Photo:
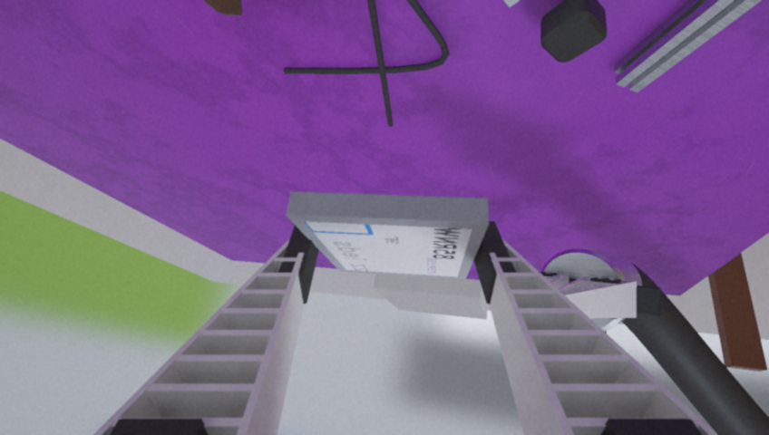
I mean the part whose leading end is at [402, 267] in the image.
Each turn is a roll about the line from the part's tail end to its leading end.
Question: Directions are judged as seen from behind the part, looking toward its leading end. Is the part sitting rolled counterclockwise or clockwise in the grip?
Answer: clockwise
